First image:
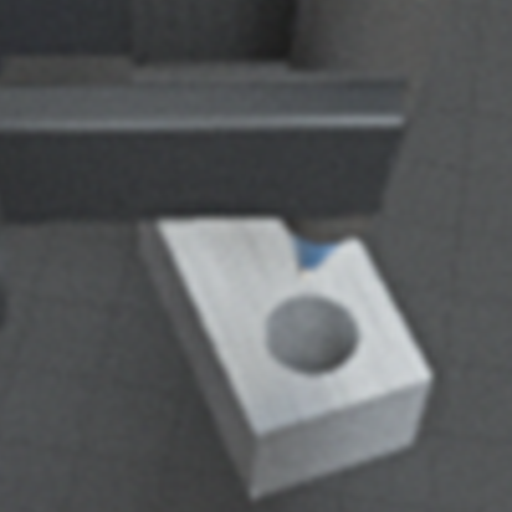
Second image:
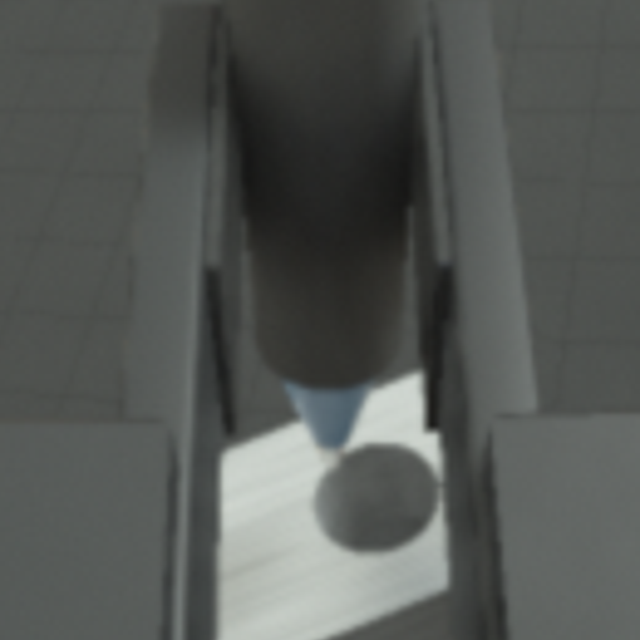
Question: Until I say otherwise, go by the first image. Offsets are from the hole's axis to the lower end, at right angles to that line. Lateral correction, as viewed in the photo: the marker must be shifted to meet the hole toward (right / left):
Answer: Right
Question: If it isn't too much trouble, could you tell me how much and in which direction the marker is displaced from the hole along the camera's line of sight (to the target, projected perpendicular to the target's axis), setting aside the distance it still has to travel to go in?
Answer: 3 mm away from the camera
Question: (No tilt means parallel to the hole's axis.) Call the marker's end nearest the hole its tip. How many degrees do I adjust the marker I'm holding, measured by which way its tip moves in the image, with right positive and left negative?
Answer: 3°
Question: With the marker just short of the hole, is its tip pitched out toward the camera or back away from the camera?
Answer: Back away from the camera
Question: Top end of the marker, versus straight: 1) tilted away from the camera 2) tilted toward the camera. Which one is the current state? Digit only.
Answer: 2
